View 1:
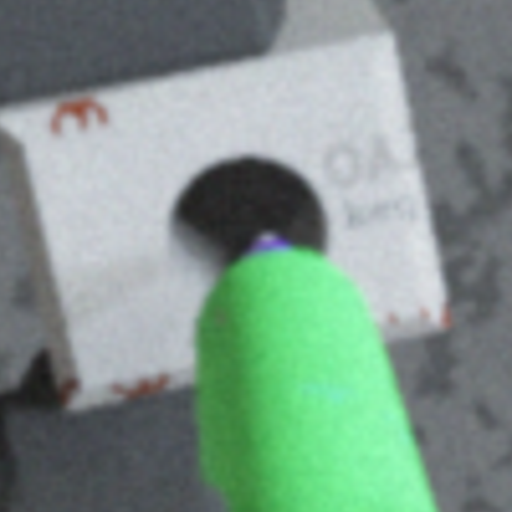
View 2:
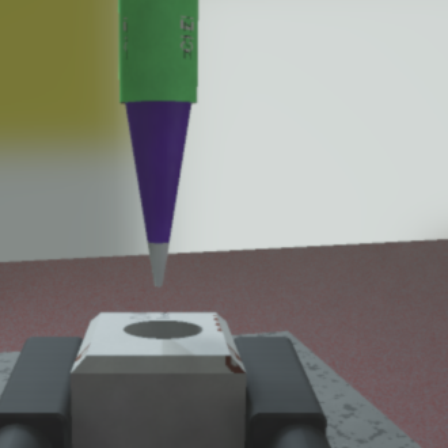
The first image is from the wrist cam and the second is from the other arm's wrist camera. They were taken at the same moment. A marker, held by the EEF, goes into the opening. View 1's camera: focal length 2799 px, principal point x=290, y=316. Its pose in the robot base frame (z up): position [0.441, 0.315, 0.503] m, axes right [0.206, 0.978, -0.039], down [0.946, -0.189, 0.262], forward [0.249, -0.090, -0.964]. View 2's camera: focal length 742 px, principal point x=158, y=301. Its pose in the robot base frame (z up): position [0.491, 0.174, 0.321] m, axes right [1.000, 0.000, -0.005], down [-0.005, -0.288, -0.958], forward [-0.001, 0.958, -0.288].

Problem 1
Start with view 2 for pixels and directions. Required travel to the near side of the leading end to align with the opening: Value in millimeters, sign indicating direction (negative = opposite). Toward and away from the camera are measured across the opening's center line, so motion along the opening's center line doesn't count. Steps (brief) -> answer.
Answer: View 2: leading end at x=158, y=286, opening at x=163, y=329
View 1: leading end at x=265, y=242, opening at x=248, y=235
Let g be the gap along the axis, d the offset away from view 2's camera, and s the offset to the right in view 2
s ≈ -0.8 mm
In view 2 it looks 7.2 mm out along the axis: 0.97 g + 0.24 d = 7.2
In view 1 it looks 1.2 mm across the axis (right is positive): 1.0 d + 0.05 s = 1.2
Solving: g = 7.1 mm, d = 1.2 mm
Answer: 1.2
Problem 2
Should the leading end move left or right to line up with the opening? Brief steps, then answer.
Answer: Leading end at x=158, y=286, opening at x=163, y=329
Gap along the axis ≈ 7.1 mm
Pushed straight in, it lands at x=158, y=327
Its miss has a component of 4.6 px left
Scale that way ≈ 5.92 px/mm
Offset = 4.6 / 5.92 = 0.8 mm
Answer: right
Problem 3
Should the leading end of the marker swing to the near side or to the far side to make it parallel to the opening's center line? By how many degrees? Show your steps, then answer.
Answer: If it were straight, the marker would be seen about 80° from end-on
It's seen about 80° from end-on
Its tail end leans 80 - 80 = 0°
Answer: 0 degrees
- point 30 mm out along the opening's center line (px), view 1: x=263, y=328
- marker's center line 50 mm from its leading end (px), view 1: x=299, y=422
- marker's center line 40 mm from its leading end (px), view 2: x=158, y=35
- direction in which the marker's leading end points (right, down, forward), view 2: [0.00, 0.98, 0.20]
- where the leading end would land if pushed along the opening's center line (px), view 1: x=261, y=222
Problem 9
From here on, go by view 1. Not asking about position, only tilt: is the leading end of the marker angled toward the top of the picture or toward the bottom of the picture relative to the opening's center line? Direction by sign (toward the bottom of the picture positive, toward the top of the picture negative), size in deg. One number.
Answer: 0
